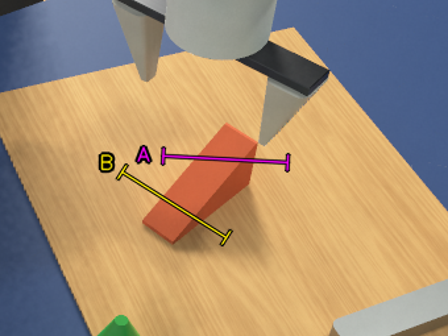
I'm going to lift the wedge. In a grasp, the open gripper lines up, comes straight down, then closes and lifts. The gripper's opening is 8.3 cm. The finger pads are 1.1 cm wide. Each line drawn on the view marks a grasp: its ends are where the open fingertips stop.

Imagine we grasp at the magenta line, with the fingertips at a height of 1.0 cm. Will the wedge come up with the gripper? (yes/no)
no
